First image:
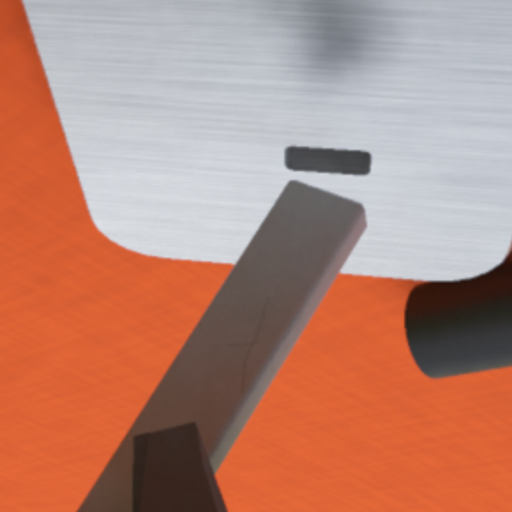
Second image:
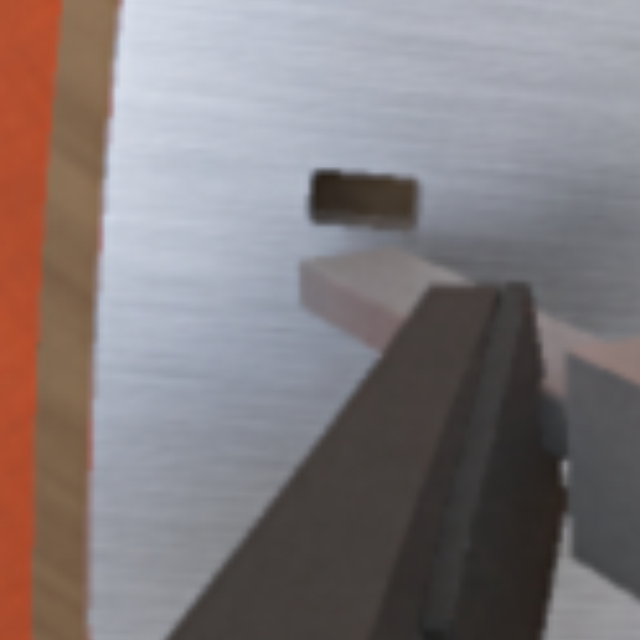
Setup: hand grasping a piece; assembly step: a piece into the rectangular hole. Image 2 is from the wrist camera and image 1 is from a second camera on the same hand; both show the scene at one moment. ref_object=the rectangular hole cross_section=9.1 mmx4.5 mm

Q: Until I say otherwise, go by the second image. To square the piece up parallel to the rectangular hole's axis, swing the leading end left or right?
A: right

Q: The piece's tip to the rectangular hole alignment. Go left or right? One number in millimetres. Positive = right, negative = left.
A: 1.7

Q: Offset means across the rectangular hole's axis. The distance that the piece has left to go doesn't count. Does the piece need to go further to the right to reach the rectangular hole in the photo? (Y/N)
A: Y

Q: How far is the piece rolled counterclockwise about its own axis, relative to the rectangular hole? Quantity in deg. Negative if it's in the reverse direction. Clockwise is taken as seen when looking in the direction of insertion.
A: 8

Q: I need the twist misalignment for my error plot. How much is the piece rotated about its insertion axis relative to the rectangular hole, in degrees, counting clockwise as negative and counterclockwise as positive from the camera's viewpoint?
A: 8°

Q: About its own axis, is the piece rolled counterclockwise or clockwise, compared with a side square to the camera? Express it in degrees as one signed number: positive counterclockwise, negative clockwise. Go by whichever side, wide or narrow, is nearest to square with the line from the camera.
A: 32

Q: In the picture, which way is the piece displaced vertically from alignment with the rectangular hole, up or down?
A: Down

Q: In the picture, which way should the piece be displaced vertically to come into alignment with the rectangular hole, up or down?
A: Up

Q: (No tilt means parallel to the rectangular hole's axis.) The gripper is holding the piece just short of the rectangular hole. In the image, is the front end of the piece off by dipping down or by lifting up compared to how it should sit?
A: up
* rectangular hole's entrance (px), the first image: (327, 161)
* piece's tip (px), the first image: (329, 200)
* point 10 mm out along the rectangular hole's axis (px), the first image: (316, 243)
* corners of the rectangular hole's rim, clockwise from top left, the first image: (284, 145), (372, 151), (370, 176), (284, 170)
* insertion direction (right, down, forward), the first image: [0.17, -0.93, 0.32]
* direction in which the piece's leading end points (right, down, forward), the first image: [0.52, -0.82, 0.23]
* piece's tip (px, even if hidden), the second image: (348, 276)
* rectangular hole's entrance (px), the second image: (364, 200)
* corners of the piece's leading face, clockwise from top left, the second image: (301, 264), (392, 251), (393, 289), (303, 302)
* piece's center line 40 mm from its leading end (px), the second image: (621, 416)
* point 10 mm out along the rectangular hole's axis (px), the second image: (368, 220)
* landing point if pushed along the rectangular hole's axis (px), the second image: (346, 258)
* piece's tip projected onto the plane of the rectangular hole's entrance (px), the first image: (338, 133)

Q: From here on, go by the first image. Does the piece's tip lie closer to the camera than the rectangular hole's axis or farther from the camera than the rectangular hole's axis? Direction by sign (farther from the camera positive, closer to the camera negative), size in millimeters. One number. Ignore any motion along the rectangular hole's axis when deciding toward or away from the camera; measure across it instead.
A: -4.9

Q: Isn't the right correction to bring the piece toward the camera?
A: No
